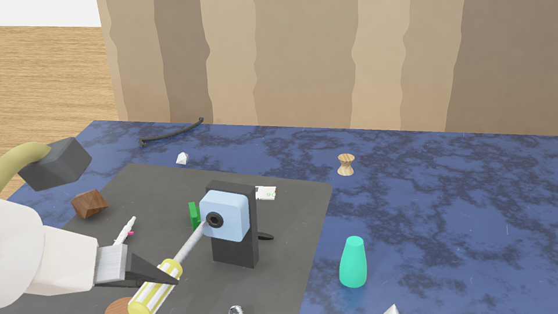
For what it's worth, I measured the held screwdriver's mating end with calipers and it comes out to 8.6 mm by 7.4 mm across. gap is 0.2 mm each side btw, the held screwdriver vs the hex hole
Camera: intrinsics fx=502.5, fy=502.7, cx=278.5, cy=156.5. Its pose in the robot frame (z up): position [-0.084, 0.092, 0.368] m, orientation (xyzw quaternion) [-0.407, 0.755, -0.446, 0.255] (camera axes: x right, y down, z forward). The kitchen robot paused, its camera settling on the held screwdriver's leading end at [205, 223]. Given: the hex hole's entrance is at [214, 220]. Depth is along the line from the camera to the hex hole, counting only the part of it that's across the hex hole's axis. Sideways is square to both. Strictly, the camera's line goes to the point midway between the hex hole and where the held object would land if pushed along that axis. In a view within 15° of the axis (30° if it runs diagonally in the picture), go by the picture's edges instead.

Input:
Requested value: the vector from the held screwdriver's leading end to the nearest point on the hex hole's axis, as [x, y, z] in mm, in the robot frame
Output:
[-7.6, -6.3, 5.6]
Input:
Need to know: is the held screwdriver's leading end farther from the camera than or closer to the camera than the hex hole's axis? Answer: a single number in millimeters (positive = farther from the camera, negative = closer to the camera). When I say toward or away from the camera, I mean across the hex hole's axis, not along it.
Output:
10.1
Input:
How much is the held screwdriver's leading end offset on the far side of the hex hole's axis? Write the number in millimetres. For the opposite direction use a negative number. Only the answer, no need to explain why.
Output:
10.1
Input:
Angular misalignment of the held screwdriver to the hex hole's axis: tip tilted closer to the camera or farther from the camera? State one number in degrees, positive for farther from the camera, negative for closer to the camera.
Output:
0
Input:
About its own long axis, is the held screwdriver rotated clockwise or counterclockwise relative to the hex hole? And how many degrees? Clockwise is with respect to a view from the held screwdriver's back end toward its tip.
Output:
Hard to tell from this view: somewhere between 12° counterclockwise and 50° counterclockwise. A closer look or another angle would help.
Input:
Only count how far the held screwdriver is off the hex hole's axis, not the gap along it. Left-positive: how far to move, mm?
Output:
-5.0 mm
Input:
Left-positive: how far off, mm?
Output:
5.0 mm
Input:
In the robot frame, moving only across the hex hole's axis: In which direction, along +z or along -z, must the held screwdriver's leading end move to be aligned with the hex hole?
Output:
+z
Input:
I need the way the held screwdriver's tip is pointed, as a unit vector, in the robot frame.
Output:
[0.64, -0.77, 0.00]
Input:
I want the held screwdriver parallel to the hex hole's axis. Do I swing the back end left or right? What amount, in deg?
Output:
0°
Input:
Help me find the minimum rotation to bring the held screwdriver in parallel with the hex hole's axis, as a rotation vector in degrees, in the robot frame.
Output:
[0, 0, 0]
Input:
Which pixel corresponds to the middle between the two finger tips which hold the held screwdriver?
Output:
[163, 284]
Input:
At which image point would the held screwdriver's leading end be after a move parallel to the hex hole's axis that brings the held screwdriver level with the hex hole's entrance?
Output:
[205, 223]
